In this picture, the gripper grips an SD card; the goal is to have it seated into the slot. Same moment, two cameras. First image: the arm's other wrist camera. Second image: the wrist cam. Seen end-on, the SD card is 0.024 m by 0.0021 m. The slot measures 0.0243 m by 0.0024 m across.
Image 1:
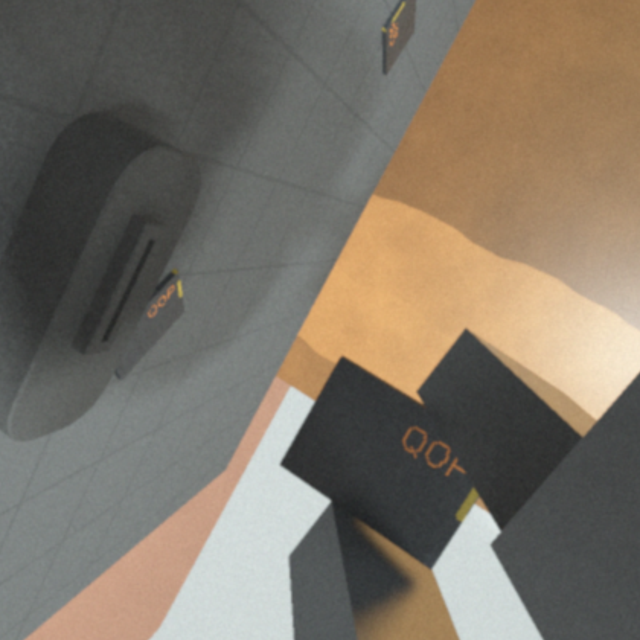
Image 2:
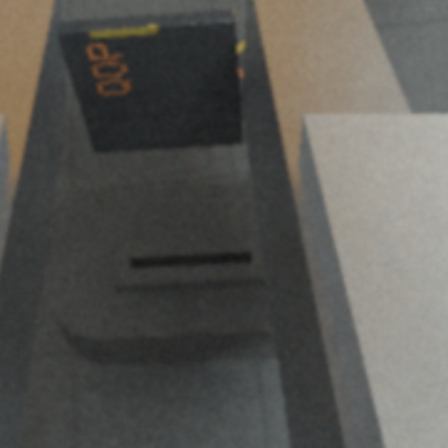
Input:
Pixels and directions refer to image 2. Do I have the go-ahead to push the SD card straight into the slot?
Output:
Yes. It's lined up and straight, so guide it straight in.

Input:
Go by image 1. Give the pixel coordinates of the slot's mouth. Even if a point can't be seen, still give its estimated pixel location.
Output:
(127, 291)

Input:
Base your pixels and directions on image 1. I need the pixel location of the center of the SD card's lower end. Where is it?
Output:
(310, 410)

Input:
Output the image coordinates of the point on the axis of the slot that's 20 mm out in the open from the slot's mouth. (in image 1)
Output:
(204, 341)

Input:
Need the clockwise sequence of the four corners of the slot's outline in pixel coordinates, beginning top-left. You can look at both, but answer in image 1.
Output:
(149, 239), (156, 240), (107, 341), (100, 342)

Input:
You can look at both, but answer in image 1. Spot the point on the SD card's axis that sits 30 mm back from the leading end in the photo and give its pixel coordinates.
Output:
(457, 505)

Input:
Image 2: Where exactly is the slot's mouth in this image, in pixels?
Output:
(190, 260)

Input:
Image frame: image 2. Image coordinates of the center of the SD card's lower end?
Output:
(168, 144)

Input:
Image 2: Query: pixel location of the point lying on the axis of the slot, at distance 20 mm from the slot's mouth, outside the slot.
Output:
(182, 214)

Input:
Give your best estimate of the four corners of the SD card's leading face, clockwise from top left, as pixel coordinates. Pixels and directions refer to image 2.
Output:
(94, 143), (243, 134), (244, 145), (94, 154)

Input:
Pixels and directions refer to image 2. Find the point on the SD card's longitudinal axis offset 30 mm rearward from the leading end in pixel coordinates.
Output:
(146, 29)

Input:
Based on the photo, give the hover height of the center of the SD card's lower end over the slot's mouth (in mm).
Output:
44.8 mm

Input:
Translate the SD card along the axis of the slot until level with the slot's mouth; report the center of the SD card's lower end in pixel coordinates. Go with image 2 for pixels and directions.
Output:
(190, 260)

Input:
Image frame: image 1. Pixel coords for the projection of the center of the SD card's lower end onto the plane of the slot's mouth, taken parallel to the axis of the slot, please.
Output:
(127, 291)

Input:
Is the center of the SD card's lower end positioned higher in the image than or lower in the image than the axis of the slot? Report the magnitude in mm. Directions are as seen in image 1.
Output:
0.0 mm

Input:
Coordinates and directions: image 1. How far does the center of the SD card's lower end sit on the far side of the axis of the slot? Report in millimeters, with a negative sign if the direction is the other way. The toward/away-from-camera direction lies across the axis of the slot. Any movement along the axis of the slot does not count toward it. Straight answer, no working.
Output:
-0.1
